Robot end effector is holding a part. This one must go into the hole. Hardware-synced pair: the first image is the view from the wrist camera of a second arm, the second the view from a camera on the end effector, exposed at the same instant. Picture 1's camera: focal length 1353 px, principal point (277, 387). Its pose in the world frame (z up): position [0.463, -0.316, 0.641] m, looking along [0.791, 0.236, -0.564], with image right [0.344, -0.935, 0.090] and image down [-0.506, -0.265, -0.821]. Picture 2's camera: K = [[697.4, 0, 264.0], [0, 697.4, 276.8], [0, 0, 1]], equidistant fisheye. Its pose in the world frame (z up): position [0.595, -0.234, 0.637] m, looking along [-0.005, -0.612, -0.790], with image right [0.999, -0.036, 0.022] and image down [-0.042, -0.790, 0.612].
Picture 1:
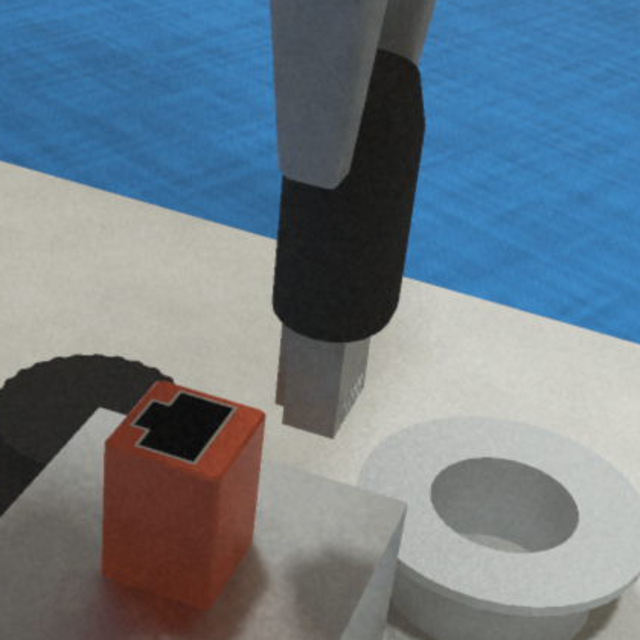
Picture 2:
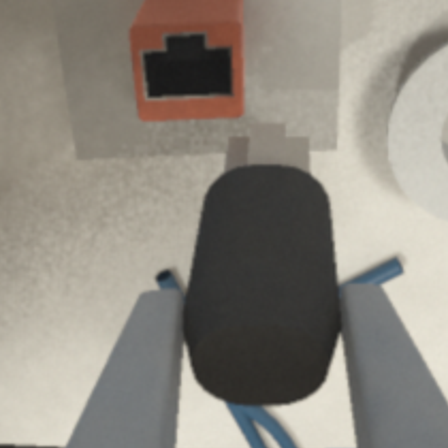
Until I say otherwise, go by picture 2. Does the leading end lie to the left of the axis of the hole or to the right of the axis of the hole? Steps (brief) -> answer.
Leading end at (269, 155), hole at (187, 73)
Gap along the axis ≈ 0.4 mm
Pushed straight in, it lands at (269, 154)
Its miss has a component of 85.9 px right
Scale that way ≈ 6.95 px/mm
Offset = 85.9 / 6.95 = 12.4 mm
Answer: Right

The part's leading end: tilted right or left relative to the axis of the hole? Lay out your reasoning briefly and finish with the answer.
Leading end at (269, 155)
30 mm back along its center line: (263, 280)
If it were straight, that would be at (276, 280)
The difference has a component of 12.6 px left
At about 8.86 px/mm, that's 12.6 / 8.86 = 1.4 mm
Its tail end leans asin(1.4 / 30) = 3° that way, so its leading end points right
Answer: Right

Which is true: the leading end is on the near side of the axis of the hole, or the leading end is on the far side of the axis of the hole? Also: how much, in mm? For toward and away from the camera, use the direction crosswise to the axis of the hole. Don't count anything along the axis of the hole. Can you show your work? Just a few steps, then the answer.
Picture 2: leading end at (269, 155), hole at (187, 73)
Picture 1: leading end at (323, 406), hole at (187, 426)
Let g be the gap along the axis, d the offset away from picture 2's camera, and s the offset to the right in picture 2
s ≈ 12.4 mm
In picture 2 it looks 9.4 mm out along the axis: 0.37 g + 0.92 d - 0.16 s = 9.4
In picture 1 it looks 3.5 mm out along the axis: 0.81 g - 0.27 d + 0.53 s = 3.5
Solving: g = 0.3 mm, d = 12.3 mm
Answer: 12.3 mm to the far side
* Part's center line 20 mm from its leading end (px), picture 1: (339, 268)
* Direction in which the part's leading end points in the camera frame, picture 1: [-0.07, 0.80, 0.60]
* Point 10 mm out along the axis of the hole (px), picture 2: (181, 101)
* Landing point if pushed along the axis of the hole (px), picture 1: (323, 409)

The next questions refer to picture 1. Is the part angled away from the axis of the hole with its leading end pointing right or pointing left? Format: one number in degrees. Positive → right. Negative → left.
+1

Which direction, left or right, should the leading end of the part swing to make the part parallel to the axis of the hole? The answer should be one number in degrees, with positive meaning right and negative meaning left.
-1

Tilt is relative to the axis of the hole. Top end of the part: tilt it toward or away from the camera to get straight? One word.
away
